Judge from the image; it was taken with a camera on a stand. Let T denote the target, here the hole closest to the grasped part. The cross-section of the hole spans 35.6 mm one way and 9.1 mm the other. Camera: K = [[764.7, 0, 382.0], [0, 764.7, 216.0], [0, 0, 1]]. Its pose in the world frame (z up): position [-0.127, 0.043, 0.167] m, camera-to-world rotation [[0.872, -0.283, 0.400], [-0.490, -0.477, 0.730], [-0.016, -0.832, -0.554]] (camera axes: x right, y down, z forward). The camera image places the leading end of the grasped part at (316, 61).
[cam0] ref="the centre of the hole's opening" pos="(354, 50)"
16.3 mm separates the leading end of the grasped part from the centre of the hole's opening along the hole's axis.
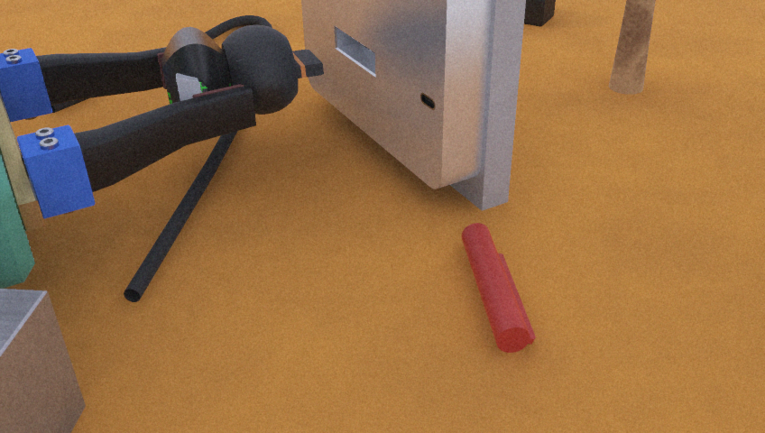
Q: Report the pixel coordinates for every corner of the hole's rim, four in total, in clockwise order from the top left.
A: (334, 27), (374, 53), (374, 75), (335, 47)

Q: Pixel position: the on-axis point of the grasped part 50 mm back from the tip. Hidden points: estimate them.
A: (194, 78)

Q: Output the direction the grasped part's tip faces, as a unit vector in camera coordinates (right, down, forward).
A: [0.96, -0.18, 0.21]

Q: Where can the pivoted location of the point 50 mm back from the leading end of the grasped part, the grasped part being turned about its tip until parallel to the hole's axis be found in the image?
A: (200, 87)

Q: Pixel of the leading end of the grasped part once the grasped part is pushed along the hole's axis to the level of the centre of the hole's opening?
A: (350, 53)

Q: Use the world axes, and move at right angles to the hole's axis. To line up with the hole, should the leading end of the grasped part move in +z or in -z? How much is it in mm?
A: +z, 2.5 mm

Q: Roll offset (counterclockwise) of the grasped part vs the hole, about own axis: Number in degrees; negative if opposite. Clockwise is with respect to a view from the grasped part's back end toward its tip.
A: 10

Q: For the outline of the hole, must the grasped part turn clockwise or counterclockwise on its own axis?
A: Clockwise

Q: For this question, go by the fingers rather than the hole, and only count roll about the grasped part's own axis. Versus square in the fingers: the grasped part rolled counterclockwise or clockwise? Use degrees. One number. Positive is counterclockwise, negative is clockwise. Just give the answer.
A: 10

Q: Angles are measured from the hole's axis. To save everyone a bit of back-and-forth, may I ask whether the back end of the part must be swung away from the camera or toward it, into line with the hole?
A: Toward

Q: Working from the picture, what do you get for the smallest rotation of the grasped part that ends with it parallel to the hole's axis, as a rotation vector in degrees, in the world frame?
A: [0, 1, 13]

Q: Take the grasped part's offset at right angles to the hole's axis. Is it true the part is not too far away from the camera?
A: No

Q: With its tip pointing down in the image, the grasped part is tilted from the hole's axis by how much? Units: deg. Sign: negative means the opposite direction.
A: 4

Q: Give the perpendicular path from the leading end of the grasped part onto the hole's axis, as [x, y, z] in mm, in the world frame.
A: [0.0, -3.3, 2.5]

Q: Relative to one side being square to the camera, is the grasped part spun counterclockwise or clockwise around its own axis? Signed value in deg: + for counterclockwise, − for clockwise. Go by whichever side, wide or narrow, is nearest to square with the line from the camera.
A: -12

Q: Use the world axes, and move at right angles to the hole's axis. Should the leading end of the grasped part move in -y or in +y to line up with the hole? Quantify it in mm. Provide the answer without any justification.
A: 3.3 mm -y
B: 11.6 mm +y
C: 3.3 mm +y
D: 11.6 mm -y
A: A
